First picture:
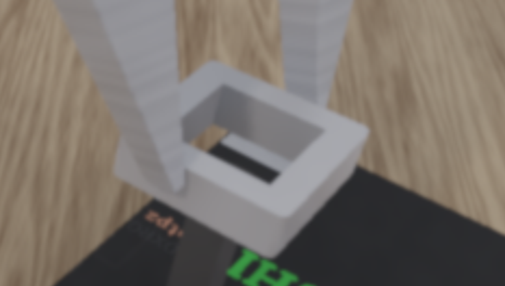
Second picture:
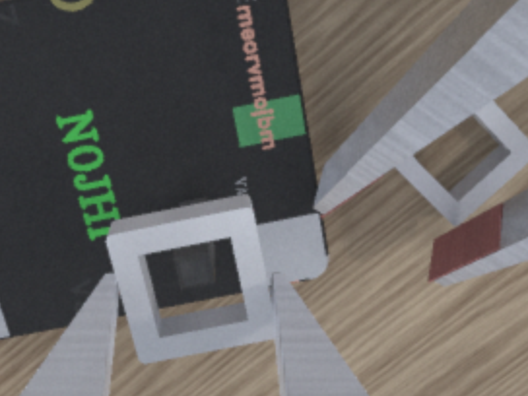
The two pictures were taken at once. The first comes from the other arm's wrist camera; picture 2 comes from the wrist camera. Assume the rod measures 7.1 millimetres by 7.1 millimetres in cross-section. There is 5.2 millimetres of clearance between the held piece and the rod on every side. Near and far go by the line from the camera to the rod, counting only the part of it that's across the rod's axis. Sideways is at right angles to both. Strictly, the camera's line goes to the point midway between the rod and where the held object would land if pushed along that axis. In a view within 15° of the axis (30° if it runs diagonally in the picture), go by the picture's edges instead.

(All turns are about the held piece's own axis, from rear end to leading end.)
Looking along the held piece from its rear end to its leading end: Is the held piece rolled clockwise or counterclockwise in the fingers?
counterclockwise
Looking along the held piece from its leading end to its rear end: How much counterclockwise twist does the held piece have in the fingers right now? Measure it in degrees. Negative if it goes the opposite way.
-12.2
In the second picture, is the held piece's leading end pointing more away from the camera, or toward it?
away
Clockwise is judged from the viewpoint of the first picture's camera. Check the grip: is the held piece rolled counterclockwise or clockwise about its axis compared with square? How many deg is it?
counterclockwise, 12.2°
